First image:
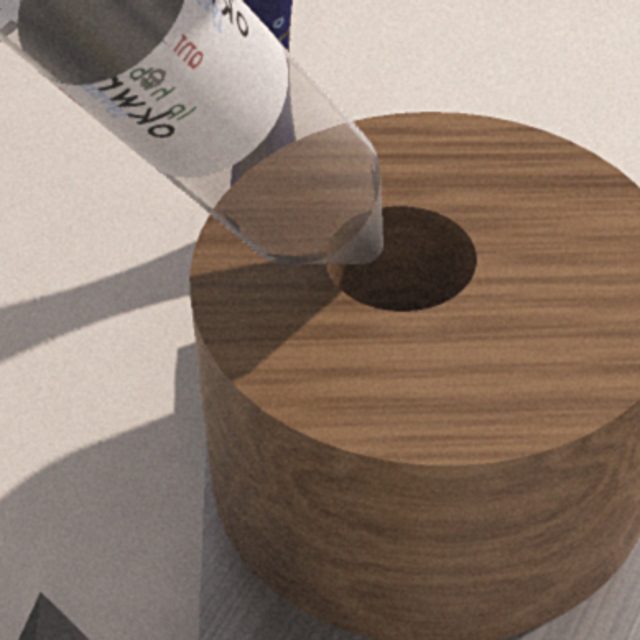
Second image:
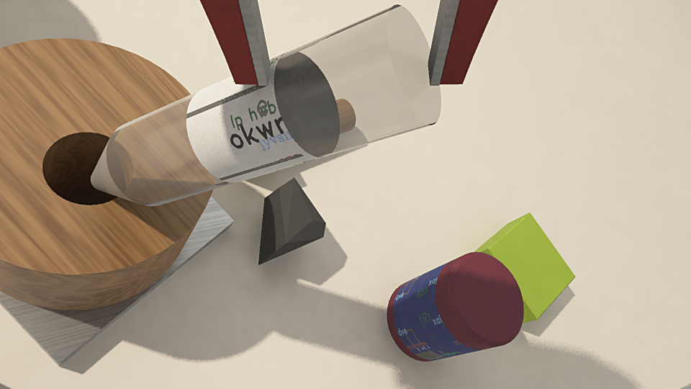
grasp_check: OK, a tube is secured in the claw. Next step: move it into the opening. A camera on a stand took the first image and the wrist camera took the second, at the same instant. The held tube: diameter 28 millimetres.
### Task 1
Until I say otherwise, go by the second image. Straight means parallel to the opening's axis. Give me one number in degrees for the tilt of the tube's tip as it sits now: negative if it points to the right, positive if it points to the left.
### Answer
+31°
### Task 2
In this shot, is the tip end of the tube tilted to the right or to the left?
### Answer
It's tilted to the left.
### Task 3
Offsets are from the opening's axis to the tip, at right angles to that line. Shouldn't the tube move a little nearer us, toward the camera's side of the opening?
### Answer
No
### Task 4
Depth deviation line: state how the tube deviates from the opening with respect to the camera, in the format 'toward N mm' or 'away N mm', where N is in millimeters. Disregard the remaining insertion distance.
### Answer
toward 6 mm
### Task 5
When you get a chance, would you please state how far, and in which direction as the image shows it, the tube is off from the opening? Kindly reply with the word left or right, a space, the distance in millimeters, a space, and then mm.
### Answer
right 4 mm
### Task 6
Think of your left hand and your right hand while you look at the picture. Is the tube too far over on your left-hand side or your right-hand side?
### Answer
It's too far over on the right-hand side.
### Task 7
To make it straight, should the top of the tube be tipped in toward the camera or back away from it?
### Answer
It should be tipped 7 degrees back away from the camera.
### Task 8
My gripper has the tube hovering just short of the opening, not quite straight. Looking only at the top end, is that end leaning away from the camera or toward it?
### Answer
Toward the camera.
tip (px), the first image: (366, 246)
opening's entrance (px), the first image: (401, 257)
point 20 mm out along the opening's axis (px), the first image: (402, 177)
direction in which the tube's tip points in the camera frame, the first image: [0.35, 0.32, 0.88]
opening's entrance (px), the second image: (89, 167)
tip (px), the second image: (100, 180)
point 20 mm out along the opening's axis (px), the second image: (90, 140)
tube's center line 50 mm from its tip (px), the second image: (199, 144)
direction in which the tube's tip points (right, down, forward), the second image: [-0.84, 0.20, 0.50]
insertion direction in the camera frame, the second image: [-0.44, 0.39, 0.81]
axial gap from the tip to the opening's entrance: 2 mm
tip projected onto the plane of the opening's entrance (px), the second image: (100, 182)
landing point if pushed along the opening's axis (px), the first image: (366, 254)
